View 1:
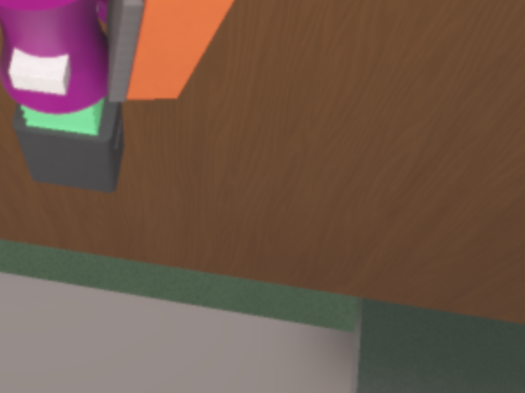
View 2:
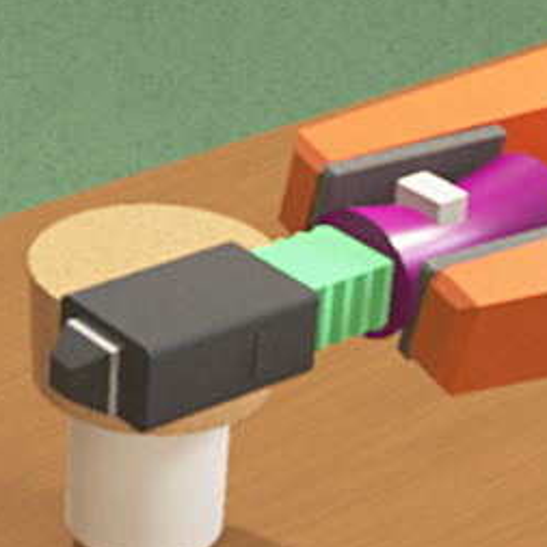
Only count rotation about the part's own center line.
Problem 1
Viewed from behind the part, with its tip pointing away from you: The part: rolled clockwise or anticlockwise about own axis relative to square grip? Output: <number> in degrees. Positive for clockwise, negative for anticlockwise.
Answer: 12

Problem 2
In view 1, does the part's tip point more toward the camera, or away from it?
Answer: Away

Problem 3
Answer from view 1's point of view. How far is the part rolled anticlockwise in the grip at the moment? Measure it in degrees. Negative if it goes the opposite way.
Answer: -12

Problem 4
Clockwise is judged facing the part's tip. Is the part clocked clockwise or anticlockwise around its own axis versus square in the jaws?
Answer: Anticlockwise

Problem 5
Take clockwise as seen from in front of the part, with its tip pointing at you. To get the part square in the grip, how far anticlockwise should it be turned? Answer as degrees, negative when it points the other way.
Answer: -12
